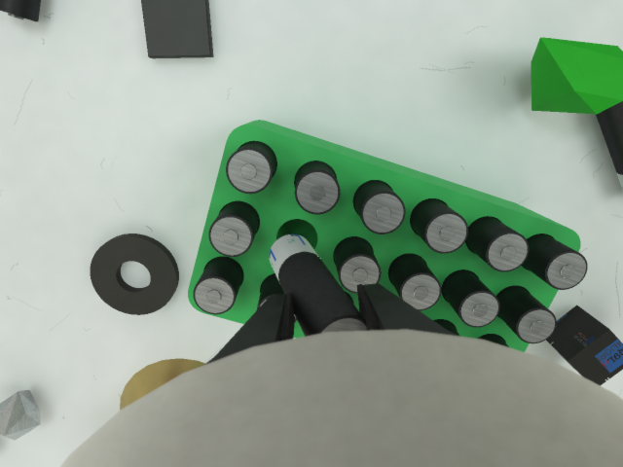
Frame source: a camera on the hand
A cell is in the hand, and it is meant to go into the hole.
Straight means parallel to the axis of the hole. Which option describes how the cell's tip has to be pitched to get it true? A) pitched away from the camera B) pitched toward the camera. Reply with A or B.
A

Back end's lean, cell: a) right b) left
a

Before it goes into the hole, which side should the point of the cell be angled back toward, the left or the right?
It should be angled back toward the right.

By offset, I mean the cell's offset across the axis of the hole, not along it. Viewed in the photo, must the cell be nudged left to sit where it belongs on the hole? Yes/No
No

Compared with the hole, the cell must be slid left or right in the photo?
Right

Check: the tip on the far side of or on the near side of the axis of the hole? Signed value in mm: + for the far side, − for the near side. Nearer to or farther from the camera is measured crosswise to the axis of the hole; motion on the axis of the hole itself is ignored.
-0.5

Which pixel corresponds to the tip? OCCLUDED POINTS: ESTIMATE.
x=290, y=253

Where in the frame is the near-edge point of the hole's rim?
x=298, y=219

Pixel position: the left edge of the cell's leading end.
x=268, y=255

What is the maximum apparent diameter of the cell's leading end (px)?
43 px

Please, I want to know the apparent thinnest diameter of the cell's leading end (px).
38 px

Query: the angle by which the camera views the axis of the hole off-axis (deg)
18 deg

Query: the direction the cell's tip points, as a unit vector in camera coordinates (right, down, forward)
[-0.30, -0.38, 0.88]

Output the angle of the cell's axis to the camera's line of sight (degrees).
29 deg

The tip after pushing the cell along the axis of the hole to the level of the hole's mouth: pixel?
x=291, y=237
